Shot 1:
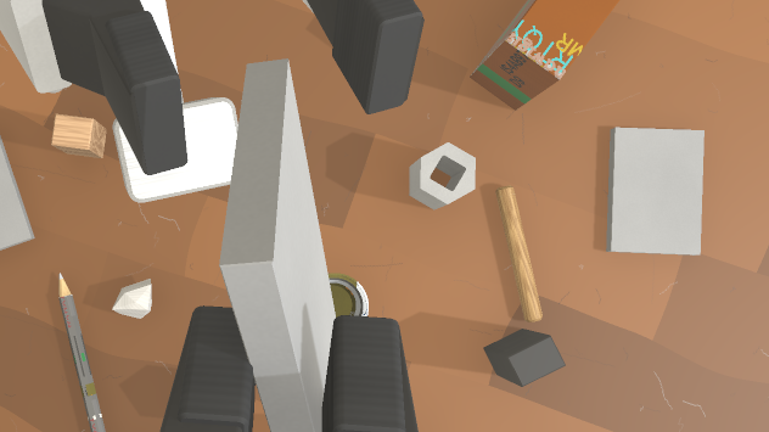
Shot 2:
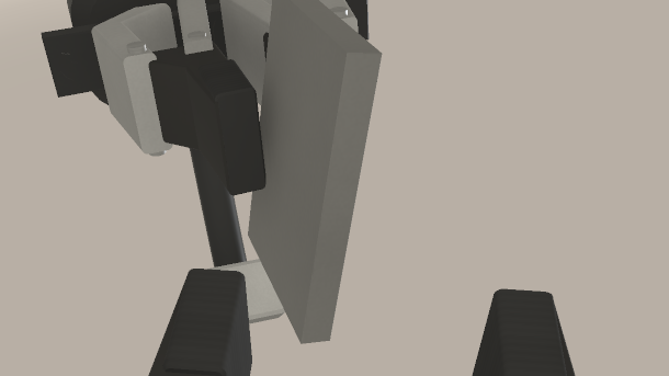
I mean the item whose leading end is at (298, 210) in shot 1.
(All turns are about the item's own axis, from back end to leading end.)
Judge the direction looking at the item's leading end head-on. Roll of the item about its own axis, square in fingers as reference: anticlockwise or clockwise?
clockwise

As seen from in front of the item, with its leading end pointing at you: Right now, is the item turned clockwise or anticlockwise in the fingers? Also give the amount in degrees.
clockwise, 12°

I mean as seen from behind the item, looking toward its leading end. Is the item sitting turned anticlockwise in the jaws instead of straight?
yes
